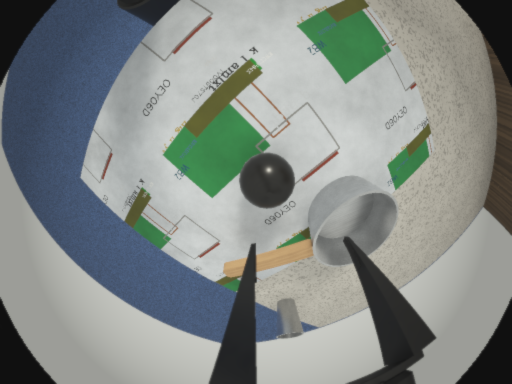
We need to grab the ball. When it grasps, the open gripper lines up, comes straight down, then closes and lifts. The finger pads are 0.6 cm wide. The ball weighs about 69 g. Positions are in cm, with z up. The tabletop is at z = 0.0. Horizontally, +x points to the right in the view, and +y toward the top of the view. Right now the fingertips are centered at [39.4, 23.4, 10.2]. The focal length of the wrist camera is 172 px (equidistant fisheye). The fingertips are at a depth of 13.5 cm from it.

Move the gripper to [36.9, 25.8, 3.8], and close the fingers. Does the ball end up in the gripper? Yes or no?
Yes

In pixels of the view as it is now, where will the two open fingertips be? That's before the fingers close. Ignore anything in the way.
[230, 183] and [304, 182]

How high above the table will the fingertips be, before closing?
3.8 cm

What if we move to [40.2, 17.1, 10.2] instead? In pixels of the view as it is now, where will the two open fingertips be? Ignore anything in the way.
[263, 284] and [331, 277]

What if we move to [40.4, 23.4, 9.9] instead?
[267, 242] and [350, 235]

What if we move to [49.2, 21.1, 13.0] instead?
[362, 275] and [413, 258]

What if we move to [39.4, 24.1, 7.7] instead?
[255, 220] and [335, 216]

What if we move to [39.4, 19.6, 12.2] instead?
[256, 290] and [337, 281]

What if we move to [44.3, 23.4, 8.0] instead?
[306, 226] and [372, 220]

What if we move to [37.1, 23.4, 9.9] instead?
[228, 242] and [319, 238]
